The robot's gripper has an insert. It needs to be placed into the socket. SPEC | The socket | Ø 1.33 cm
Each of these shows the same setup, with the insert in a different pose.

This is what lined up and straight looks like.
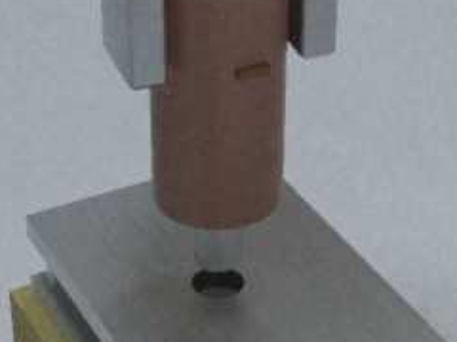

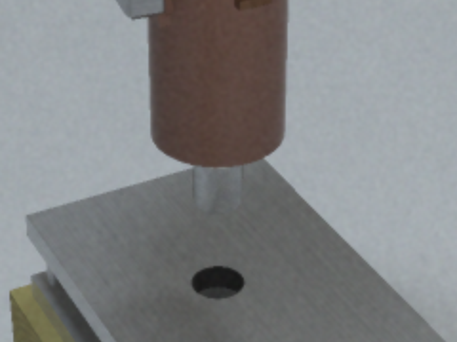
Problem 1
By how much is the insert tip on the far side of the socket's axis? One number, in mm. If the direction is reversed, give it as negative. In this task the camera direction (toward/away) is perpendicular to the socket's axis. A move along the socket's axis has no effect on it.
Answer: -0.2
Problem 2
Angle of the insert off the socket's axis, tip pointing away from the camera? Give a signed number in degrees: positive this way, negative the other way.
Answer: 0
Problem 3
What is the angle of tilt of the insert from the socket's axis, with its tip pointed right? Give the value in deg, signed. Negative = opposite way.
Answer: 0
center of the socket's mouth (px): [217, 282]

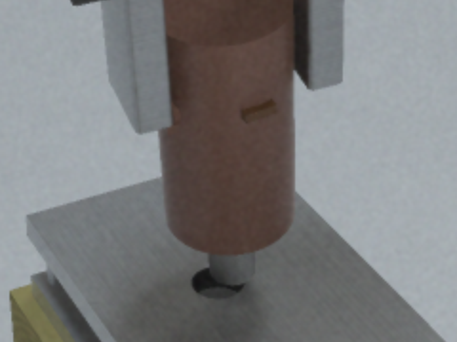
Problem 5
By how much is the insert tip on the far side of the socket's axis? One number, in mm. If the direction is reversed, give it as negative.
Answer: +1.1
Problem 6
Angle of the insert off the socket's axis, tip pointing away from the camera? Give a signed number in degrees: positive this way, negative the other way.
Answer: +7
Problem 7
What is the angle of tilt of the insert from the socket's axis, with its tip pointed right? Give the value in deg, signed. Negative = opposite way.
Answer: +2
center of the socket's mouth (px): [217, 282]
